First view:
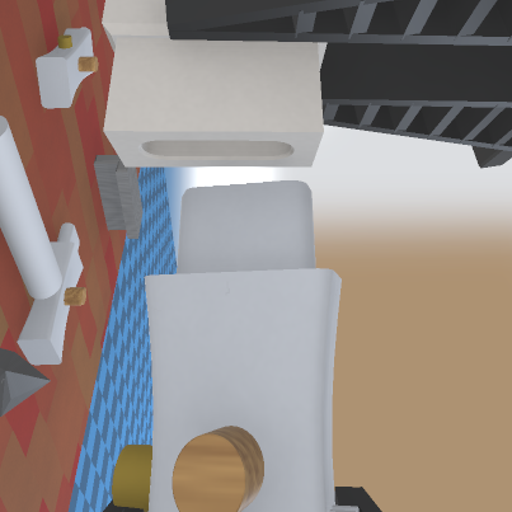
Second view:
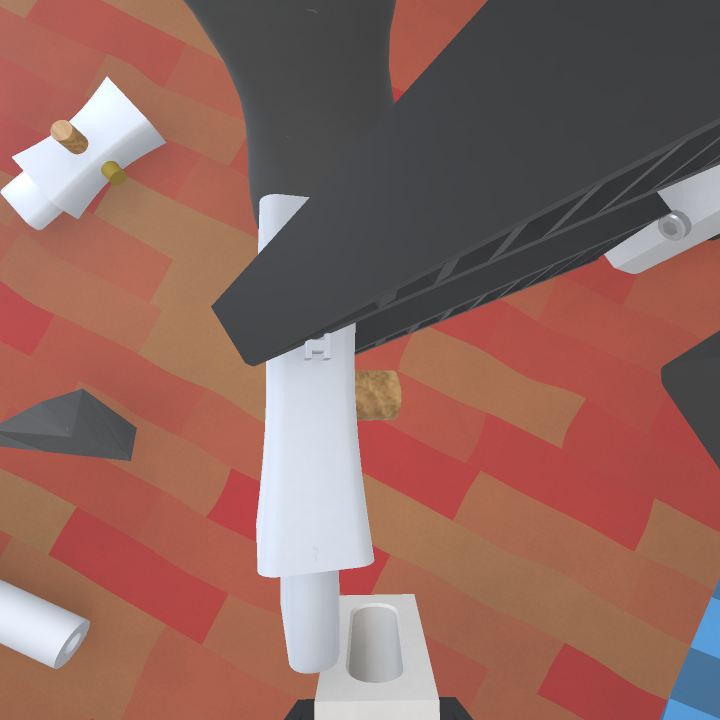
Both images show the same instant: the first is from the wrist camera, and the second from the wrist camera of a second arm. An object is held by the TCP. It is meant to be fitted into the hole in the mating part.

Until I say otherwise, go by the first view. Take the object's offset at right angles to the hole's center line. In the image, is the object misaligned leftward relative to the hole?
No

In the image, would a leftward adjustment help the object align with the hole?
Yes

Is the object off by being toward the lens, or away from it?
Away from the lens, 8 mm.
